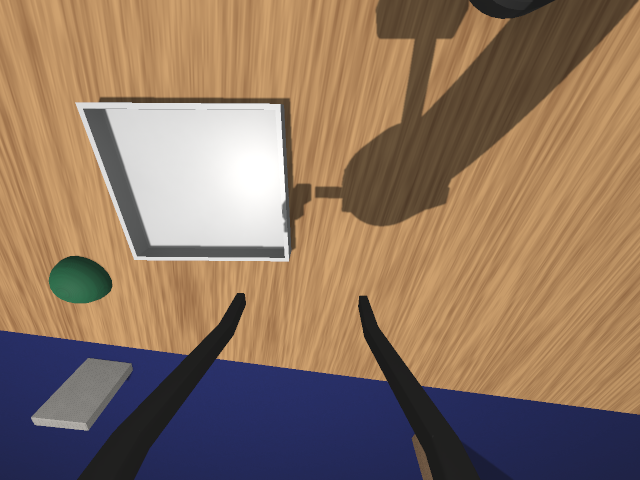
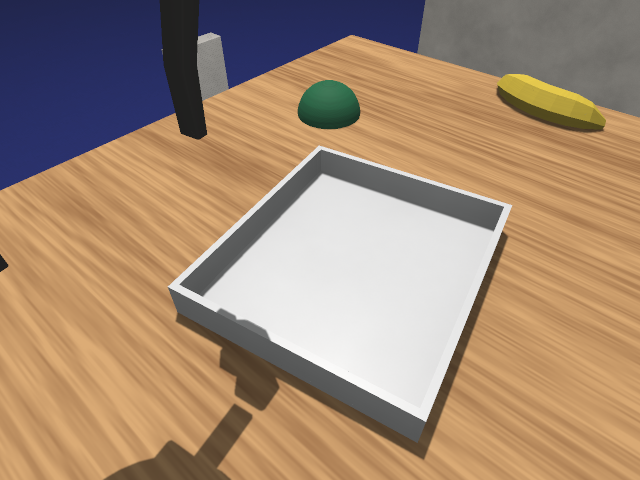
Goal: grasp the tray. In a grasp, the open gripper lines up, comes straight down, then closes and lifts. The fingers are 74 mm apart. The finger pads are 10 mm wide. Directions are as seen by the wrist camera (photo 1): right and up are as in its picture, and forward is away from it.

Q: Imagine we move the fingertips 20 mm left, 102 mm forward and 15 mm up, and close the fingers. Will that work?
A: No.

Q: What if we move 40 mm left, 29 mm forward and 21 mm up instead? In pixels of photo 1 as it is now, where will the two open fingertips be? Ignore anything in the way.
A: (205, 262) and (301, 264)

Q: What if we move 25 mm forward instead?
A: (255, 291) and (353, 293)
